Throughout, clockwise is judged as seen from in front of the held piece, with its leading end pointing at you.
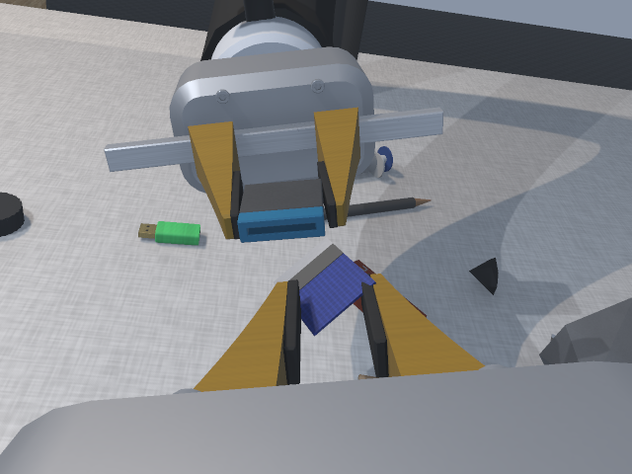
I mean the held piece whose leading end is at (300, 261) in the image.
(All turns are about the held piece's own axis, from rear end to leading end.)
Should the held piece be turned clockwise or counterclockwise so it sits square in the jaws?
Counterclockwise

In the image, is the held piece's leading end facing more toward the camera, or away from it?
Away
